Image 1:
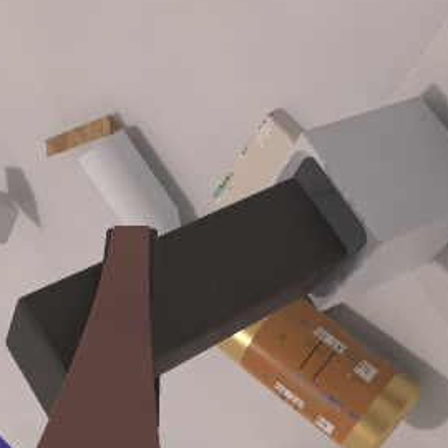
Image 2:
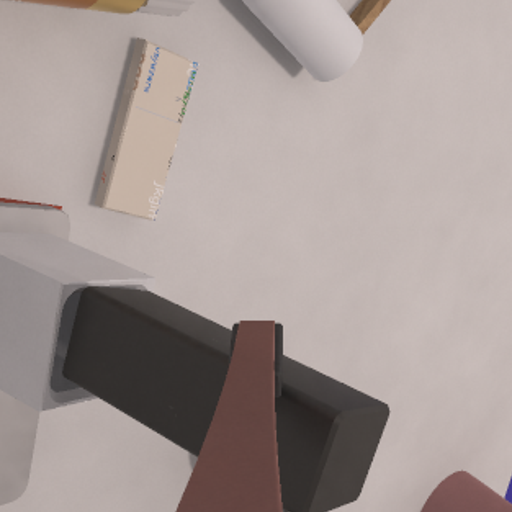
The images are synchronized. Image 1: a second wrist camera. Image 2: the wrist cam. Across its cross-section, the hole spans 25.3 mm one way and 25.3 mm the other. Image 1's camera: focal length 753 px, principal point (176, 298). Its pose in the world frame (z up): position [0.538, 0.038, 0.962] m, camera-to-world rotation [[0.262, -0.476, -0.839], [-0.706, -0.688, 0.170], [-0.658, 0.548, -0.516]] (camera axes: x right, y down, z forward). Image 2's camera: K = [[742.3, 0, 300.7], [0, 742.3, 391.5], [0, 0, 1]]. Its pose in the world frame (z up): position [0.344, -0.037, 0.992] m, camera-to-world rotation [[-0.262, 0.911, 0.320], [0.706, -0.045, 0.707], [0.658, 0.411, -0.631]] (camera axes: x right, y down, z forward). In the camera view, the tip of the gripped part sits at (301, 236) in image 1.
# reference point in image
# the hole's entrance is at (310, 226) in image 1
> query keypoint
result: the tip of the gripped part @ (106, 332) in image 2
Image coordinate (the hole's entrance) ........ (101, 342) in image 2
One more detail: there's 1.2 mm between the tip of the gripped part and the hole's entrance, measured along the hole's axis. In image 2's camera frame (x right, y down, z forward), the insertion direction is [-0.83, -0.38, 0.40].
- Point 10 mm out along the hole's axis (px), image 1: (277, 239)
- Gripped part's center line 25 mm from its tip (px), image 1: (222, 276)
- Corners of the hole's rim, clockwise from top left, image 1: (302, 152), (365, 239), (317, 295), (263, 215)
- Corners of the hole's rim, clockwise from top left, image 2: (71, 296), (145, 291), (127, 381), (53, 397)
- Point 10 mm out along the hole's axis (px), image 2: (131, 357)
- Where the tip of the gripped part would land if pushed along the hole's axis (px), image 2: (102, 330)
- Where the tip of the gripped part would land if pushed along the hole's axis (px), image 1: (305, 235)

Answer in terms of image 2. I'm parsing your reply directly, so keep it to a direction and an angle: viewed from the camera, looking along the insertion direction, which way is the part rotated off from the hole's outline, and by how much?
clockwise 4°

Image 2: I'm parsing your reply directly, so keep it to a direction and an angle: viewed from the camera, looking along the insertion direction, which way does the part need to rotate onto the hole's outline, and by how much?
counterclockwise 4°

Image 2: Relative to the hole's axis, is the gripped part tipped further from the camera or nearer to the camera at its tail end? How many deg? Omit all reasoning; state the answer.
4° nearer

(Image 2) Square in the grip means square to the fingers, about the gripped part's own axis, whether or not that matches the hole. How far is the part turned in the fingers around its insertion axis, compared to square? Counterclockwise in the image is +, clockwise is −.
-30°

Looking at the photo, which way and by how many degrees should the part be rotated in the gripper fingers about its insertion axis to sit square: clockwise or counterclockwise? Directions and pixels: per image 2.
counterclockwise, 30°

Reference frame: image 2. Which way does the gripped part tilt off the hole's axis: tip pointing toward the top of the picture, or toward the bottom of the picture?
Up

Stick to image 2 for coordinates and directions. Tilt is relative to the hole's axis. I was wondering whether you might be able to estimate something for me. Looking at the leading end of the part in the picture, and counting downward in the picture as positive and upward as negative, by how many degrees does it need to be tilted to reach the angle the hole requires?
+2°

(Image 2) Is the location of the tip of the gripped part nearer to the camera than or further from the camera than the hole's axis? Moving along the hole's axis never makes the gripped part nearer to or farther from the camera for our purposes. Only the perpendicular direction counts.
Nearer

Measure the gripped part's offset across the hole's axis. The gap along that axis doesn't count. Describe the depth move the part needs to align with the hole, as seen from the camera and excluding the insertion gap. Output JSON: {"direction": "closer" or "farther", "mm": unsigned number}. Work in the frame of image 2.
{"direction": "farther", "mm": 2}

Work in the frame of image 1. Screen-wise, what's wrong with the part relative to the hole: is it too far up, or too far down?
It's too far down on the screen.

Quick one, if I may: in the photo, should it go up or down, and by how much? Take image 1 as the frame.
Up, 2 mm

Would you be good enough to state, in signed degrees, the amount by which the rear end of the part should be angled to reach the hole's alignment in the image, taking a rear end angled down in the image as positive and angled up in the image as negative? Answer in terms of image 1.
-4°
